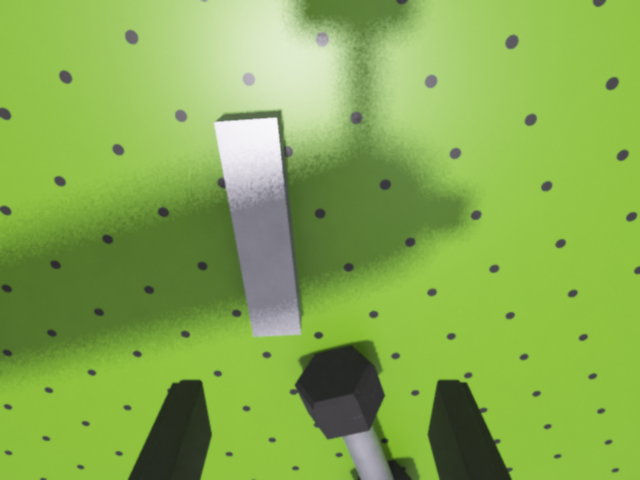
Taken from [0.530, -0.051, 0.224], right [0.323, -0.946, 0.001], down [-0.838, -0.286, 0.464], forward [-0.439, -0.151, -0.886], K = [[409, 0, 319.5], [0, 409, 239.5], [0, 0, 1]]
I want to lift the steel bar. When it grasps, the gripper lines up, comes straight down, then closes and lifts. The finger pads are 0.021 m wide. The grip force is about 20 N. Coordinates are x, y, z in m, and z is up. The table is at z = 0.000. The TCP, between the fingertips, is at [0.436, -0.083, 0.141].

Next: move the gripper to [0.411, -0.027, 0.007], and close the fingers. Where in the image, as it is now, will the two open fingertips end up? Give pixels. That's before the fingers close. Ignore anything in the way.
[160, 226] and [272, 226]

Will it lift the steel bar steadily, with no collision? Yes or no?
No

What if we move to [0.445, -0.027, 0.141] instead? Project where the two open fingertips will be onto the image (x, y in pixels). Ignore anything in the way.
[7, 336] and [257, 336]
